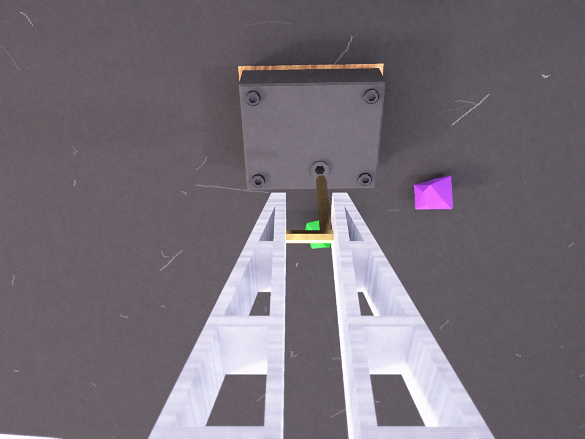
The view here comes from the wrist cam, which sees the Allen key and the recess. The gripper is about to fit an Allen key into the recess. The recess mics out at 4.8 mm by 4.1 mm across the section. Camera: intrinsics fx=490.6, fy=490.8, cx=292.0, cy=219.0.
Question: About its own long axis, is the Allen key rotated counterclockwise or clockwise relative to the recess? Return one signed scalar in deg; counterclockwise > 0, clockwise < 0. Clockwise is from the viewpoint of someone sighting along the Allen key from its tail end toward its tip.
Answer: -1.0
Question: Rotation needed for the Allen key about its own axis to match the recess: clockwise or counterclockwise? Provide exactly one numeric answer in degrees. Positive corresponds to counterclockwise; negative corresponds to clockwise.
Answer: 1.0
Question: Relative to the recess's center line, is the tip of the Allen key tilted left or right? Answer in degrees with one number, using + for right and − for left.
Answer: 0.0
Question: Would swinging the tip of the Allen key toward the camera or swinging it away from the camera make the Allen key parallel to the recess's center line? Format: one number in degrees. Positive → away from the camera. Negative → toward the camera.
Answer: -0.2
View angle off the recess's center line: 28.3 deg
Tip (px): (321, 179)
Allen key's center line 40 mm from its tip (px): (326, 237)
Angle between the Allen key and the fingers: 4.2 deg
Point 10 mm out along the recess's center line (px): (320, 181)
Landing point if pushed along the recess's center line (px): (319, 157)
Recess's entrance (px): (319, 170)
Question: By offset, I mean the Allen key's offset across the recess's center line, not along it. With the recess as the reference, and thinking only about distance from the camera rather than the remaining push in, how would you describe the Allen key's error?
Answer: Closer to the camera than the target
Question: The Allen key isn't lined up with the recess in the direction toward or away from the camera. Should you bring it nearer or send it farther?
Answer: Farther
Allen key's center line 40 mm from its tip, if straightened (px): (326, 238)
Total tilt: 0.2 deg
